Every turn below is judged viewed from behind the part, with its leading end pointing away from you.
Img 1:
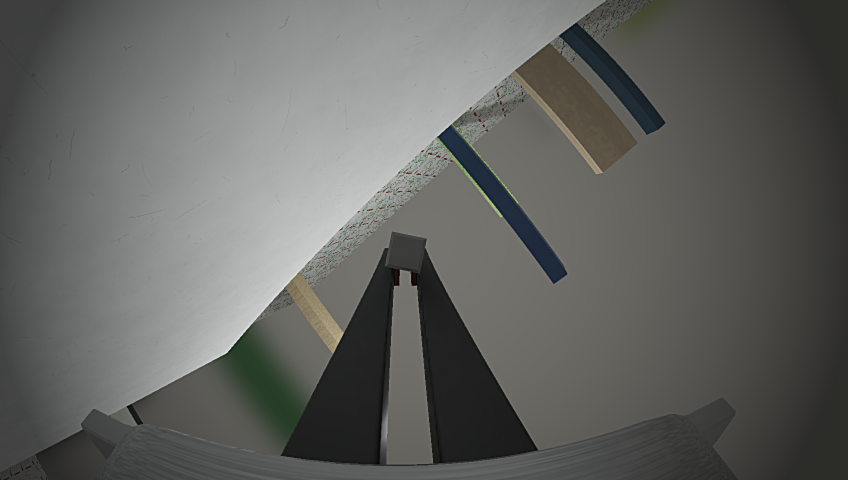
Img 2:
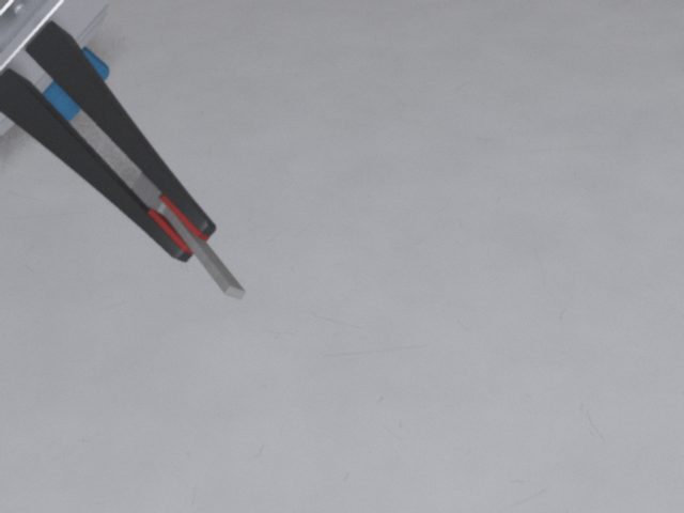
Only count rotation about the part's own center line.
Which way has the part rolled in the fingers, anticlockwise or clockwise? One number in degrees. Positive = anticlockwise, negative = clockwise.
-11.9
